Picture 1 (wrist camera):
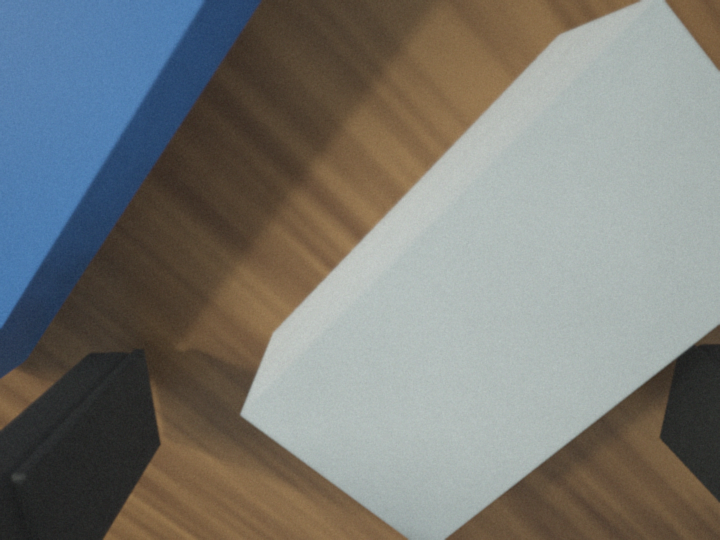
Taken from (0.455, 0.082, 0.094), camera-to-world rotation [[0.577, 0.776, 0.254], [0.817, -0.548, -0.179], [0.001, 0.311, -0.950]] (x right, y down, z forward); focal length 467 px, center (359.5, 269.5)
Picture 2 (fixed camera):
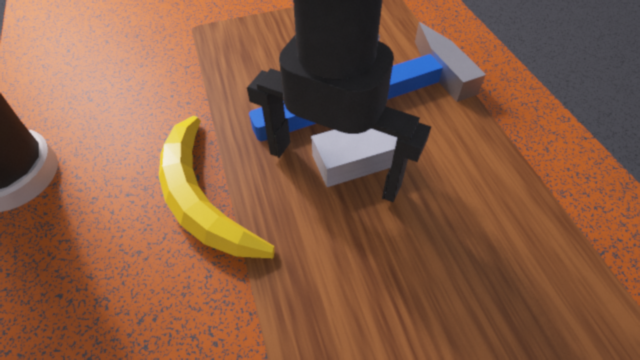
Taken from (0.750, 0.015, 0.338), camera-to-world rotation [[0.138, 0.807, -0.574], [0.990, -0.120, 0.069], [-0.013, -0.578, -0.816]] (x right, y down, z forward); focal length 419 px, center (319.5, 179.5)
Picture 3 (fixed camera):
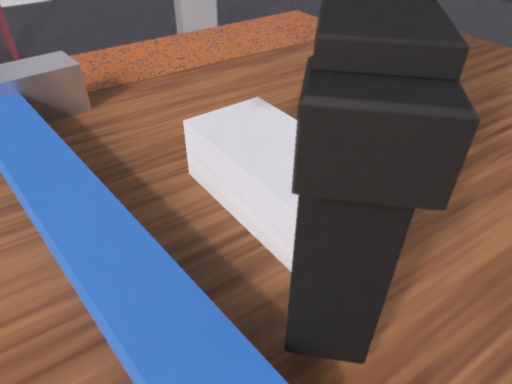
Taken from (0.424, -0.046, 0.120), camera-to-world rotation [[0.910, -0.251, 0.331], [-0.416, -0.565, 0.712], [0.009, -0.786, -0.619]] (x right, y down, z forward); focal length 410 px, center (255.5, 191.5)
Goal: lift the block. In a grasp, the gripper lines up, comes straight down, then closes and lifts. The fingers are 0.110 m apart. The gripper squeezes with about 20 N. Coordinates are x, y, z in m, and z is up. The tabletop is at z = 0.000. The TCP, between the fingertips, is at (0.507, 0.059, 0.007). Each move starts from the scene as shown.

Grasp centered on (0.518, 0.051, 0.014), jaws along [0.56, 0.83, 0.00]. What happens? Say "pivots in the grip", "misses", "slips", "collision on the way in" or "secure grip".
slips

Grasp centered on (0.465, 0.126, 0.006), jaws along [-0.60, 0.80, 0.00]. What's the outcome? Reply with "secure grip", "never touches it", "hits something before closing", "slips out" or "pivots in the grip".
hits something before closing

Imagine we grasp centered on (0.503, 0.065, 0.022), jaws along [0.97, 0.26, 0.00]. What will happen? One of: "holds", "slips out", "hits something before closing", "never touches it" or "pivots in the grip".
holds

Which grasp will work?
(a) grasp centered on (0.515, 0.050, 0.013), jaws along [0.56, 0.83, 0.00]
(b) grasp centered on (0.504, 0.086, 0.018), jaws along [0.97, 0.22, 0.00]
(b)

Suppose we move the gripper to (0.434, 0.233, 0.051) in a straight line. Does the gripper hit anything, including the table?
No.

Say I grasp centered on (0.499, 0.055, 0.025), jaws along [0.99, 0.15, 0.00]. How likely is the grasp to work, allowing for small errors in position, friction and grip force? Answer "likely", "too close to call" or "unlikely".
likely
